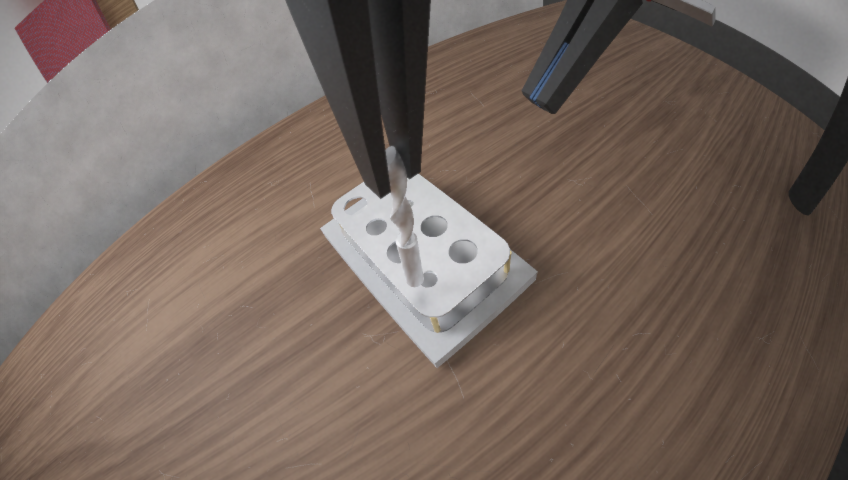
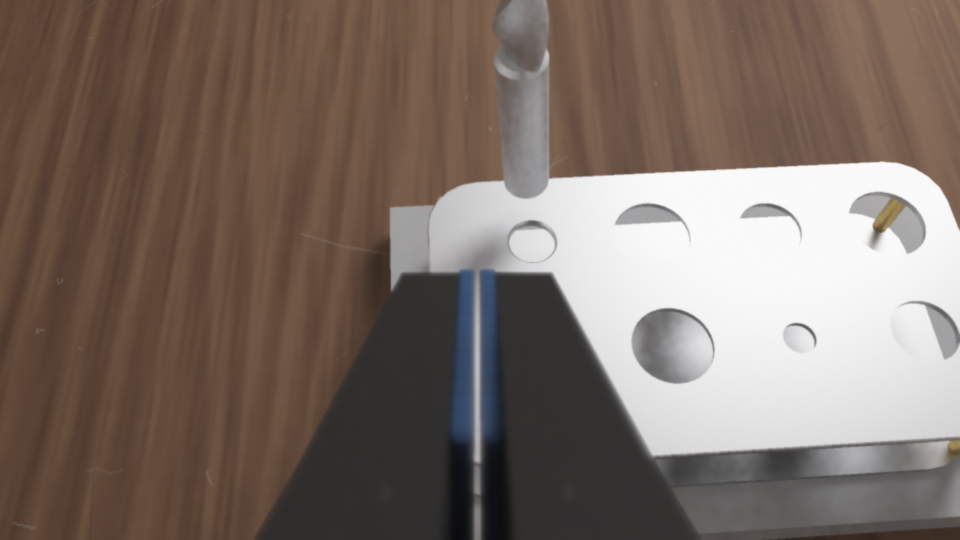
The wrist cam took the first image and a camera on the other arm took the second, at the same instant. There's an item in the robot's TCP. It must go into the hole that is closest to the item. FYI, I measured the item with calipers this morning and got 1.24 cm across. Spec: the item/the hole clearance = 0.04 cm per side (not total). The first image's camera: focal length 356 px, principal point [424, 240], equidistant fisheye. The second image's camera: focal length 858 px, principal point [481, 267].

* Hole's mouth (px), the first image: [428, 278]
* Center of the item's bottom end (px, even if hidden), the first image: [415, 280]
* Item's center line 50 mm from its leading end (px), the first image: [406, 240]
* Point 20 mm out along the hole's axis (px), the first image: [424, 264]
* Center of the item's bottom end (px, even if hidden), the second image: [526, 182]
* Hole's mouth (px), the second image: [532, 241]
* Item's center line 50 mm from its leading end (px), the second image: [521, 60]
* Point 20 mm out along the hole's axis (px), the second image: [536, 201]
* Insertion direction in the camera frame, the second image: [-0.01, 0.49, 0.87]
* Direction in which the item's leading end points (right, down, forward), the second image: [0.07, 0.46, 0.89]
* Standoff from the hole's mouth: 14 mm
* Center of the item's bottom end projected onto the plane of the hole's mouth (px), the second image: [523, 209]
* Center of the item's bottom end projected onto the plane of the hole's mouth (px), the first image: [418, 289]
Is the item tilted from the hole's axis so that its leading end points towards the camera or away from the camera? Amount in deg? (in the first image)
Away, 3°
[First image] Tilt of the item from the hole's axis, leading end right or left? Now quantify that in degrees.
Left, 3°
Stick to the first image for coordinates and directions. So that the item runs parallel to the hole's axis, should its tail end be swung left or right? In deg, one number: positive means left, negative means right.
3
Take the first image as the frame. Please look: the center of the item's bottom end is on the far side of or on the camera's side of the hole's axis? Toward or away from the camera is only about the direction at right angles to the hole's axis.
Camera's side
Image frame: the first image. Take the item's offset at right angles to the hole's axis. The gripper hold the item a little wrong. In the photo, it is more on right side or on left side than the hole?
Left side
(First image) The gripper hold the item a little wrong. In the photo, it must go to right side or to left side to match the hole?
Right side
